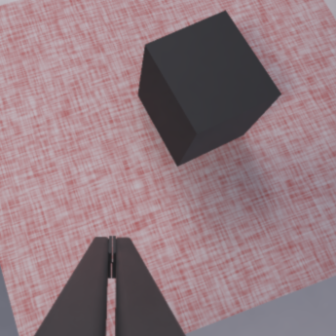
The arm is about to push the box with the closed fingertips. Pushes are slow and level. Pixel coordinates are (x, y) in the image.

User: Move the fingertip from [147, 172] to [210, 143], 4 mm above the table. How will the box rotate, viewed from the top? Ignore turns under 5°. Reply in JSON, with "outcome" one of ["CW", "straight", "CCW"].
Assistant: {"outcome": "CCW"}
